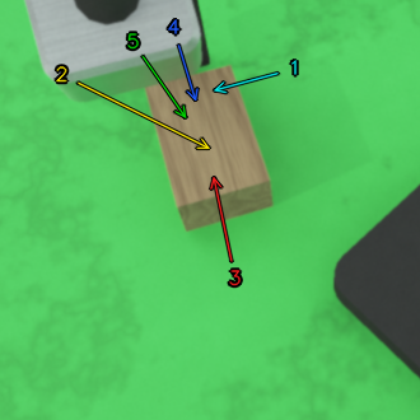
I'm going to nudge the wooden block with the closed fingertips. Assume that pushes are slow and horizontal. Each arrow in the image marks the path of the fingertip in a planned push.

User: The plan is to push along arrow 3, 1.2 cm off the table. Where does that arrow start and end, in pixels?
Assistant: From (231, 261) to (213, 178)

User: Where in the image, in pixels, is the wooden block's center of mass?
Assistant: (208, 146)

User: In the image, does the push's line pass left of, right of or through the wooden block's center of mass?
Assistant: Through it

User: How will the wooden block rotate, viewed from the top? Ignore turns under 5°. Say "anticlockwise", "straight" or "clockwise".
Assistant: straight
